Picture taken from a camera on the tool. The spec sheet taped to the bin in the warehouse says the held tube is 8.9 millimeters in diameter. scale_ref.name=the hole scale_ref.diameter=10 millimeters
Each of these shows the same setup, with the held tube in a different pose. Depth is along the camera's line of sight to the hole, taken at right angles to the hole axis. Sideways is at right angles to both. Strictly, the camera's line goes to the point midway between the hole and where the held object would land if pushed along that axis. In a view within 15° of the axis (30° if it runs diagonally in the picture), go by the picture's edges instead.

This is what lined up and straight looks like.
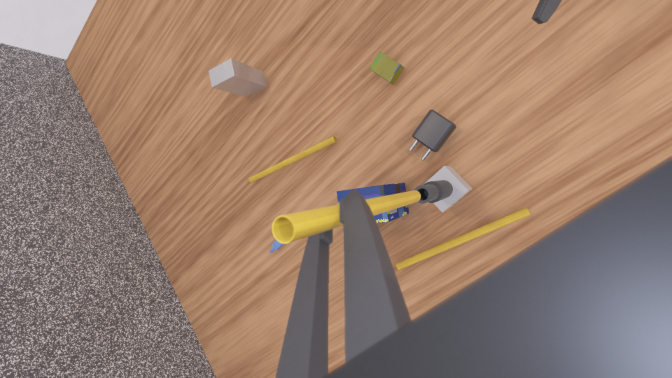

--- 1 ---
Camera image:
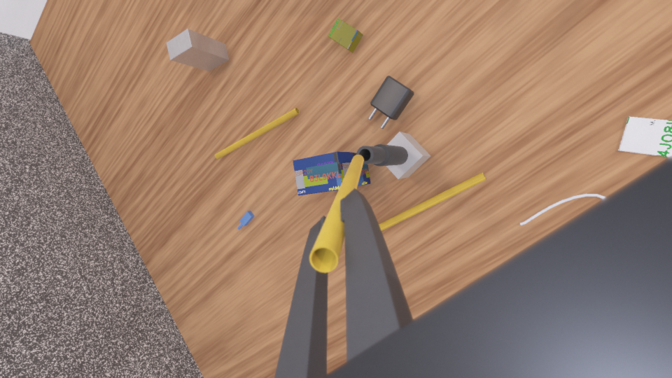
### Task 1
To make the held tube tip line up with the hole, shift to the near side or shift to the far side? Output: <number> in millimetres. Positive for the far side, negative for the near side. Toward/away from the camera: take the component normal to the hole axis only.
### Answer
-1.8
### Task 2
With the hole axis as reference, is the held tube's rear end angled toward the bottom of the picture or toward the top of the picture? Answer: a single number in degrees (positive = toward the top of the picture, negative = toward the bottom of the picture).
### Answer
-10
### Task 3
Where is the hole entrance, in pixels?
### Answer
[364, 155]
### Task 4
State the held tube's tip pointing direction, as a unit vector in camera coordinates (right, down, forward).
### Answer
[0.13, -0.27, 0.95]

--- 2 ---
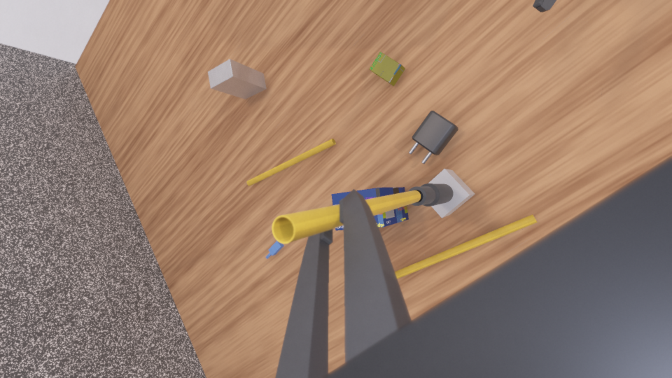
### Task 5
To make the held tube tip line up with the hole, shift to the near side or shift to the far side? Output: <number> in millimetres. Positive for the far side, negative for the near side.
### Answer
0.0
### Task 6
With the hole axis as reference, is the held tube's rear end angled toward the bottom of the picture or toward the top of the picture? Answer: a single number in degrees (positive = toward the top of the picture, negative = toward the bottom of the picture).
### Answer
-2
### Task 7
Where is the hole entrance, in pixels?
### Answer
[416, 196]
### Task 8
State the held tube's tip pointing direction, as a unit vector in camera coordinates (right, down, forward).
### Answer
[0.46, -0.04, 0.89]

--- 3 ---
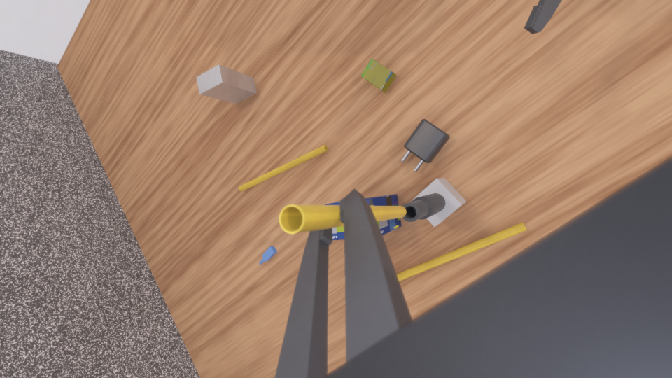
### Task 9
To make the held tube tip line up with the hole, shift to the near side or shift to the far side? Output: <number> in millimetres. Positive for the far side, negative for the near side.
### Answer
-5.4
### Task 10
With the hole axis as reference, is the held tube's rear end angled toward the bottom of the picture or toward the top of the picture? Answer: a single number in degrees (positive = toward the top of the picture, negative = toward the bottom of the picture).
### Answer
+3
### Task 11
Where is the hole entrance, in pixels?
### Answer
[410, 212]
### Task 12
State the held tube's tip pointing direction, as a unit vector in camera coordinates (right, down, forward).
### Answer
[0.38, 0.05, 0.92]
